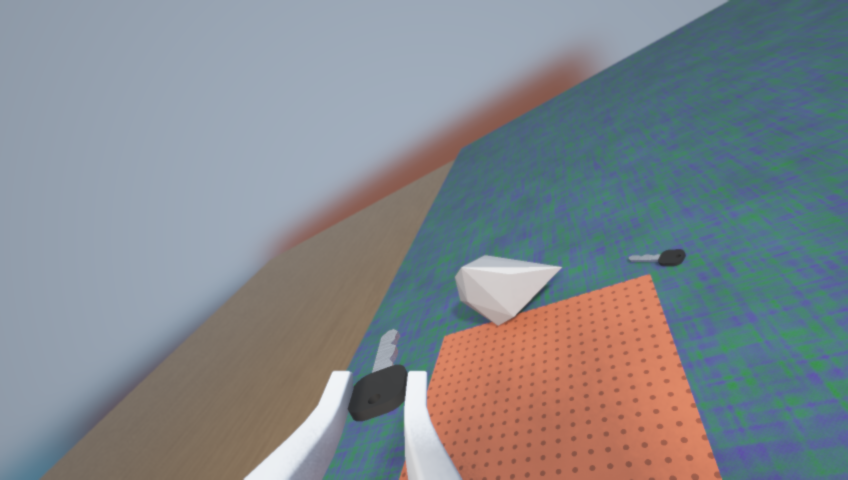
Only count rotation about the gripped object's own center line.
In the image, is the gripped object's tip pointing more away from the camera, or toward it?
Away
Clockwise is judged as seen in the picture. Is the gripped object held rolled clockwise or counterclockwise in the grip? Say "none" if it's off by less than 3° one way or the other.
Counterclockwise
